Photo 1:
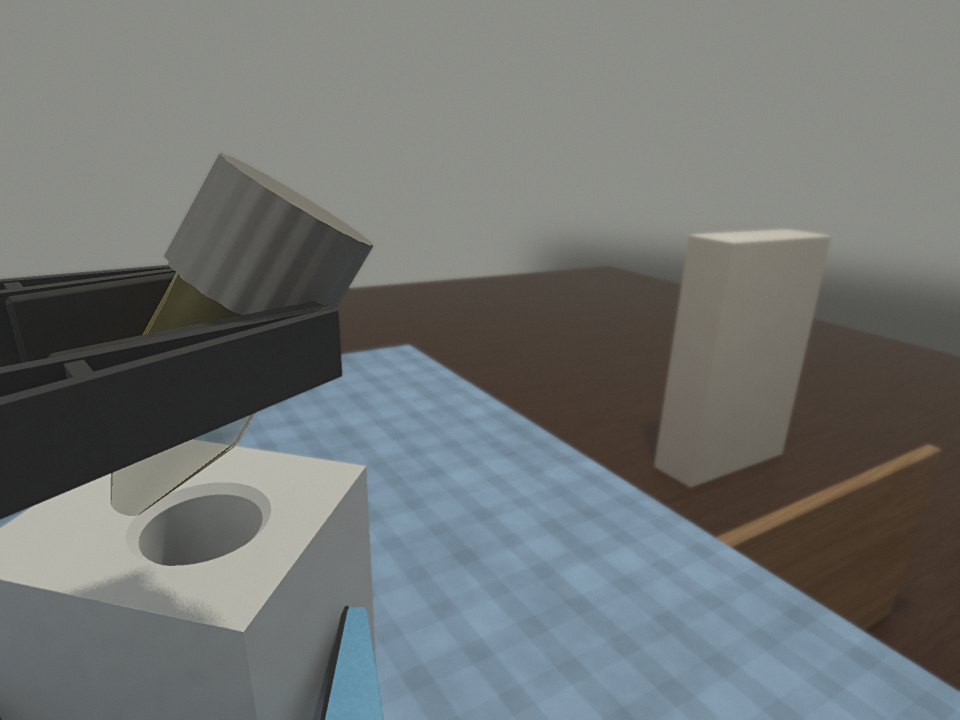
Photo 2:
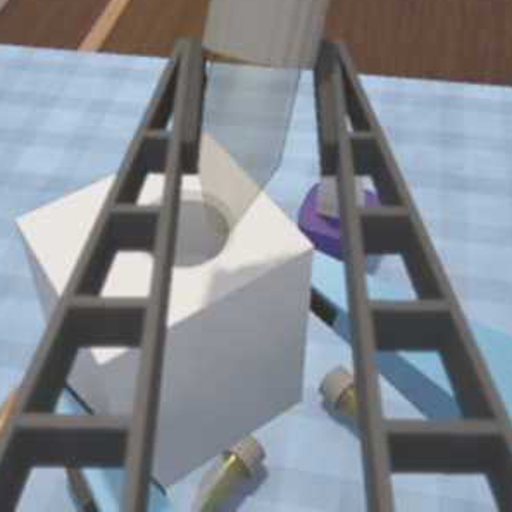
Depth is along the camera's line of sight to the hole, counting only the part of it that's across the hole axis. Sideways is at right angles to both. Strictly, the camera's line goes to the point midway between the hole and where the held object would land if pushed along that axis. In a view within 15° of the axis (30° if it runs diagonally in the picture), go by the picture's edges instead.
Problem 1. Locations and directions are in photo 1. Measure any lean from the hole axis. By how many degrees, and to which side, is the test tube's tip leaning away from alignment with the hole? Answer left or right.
33 degrees, left

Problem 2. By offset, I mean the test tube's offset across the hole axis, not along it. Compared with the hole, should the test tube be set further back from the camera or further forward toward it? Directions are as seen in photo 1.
Further back

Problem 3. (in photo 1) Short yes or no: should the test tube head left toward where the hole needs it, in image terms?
No
